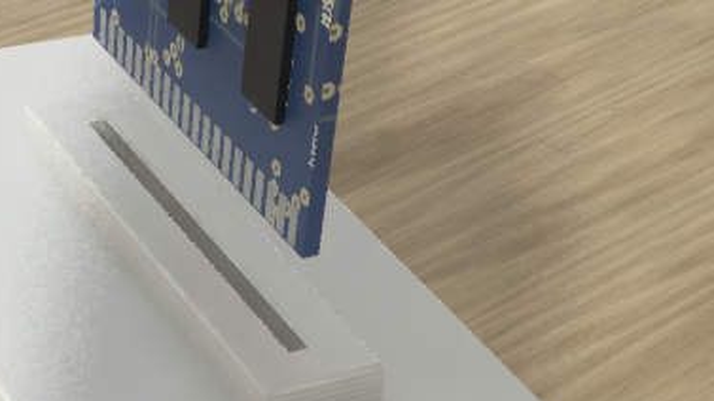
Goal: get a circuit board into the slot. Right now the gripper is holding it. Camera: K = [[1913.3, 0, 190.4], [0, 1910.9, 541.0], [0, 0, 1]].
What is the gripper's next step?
It's lined up and straight, so push it straight in.
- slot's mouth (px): [190, 223]
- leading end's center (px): [196, 139]
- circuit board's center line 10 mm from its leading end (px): [205, 36]
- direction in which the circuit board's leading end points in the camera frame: [-0.07, 0.75, 0.65]
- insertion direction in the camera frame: [-0.07, 0.75, 0.65]
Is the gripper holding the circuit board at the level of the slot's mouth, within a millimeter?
no
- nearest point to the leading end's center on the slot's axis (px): [196, 139]
